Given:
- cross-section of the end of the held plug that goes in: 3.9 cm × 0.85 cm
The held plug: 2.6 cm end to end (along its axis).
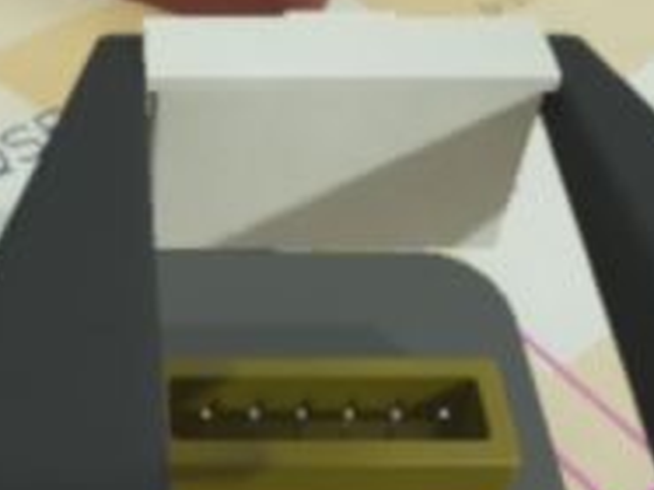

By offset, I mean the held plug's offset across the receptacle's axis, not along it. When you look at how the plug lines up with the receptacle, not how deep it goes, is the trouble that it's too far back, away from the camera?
Yes
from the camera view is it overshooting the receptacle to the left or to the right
to the left
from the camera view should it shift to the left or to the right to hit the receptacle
to the right
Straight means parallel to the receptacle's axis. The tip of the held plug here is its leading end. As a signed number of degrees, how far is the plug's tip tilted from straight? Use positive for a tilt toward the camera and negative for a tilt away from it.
+2°
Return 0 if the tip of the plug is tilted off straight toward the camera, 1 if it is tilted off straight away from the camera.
0
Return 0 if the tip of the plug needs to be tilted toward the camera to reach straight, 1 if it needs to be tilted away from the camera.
1
